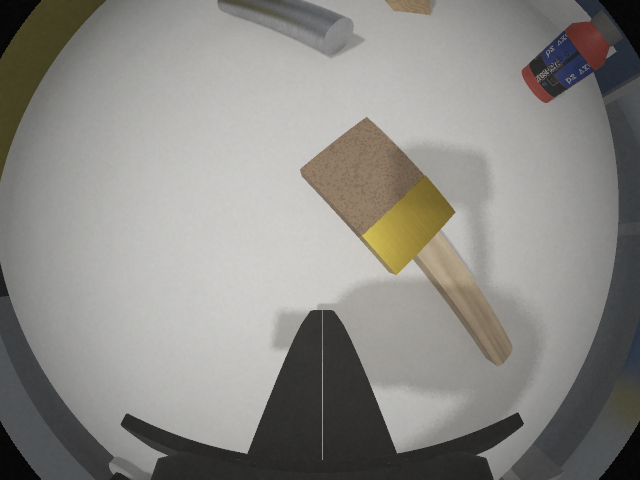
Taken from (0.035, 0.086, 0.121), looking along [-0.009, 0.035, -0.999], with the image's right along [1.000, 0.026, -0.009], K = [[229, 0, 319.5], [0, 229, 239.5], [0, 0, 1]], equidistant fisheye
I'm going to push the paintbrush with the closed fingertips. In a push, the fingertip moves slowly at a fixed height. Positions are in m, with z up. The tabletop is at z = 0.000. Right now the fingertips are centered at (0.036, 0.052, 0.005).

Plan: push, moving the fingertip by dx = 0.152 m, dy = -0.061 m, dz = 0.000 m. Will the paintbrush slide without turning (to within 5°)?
Yes

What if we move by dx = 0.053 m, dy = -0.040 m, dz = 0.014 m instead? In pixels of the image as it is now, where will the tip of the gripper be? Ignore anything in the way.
(418, 385)

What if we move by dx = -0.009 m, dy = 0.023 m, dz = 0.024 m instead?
(302, 273)
